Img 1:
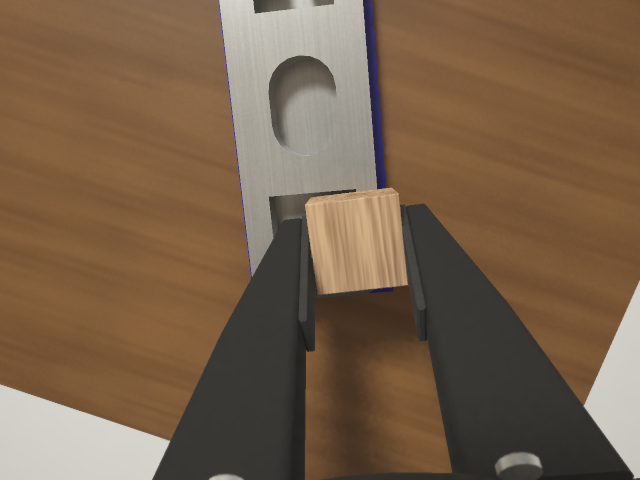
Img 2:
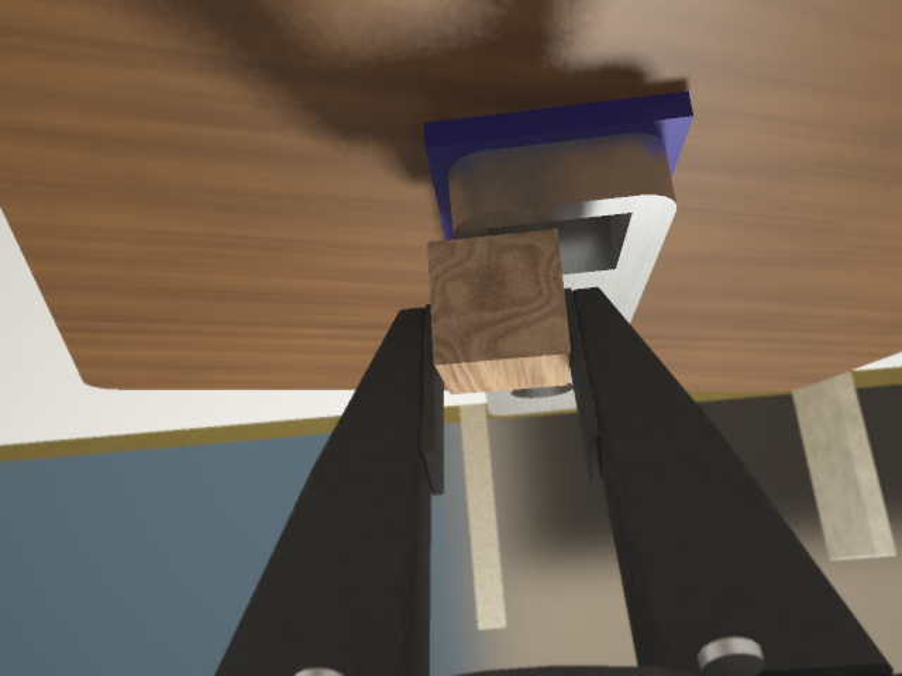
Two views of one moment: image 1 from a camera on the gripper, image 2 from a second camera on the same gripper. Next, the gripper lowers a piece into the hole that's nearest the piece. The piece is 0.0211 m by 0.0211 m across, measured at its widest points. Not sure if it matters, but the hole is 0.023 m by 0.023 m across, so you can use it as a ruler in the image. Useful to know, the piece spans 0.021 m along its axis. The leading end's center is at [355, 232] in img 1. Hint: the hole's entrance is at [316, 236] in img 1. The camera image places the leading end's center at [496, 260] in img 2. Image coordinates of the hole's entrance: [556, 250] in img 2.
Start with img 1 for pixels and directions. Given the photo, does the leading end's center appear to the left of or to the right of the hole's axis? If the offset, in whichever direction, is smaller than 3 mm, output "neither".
right

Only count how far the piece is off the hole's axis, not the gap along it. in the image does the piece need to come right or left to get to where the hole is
left

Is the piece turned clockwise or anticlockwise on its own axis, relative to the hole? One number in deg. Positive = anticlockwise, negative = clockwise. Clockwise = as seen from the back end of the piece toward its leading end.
2

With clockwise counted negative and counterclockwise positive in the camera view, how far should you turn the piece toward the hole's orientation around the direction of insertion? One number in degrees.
-2°

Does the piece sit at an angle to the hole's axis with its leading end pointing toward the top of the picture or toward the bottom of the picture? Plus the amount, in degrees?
1° down

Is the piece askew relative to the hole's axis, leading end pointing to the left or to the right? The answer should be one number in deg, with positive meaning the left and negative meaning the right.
1

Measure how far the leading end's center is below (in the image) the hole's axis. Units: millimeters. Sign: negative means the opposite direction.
-1.2
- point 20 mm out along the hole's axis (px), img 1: [309, 250]
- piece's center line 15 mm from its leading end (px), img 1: [356, 241]
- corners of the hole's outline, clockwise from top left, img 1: [268, 196], [355, 189], [362, 274], [278, 281]
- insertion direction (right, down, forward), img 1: [0.07, -0.17, 0.98]
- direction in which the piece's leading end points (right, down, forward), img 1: [0.05, -0.16, 0.99]
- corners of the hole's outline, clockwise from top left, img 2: [487, 228], [632, 212], [615, 269], [492, 282]
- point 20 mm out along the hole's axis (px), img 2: [571, 360]
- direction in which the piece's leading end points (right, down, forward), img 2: [-0.06, -0.95, 0.30]
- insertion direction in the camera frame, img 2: [-0.08, -0.95, 0.31]
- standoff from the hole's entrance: 0.5 mm
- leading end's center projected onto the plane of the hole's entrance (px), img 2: [495, 257]
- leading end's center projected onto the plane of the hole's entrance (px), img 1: [355, 231]
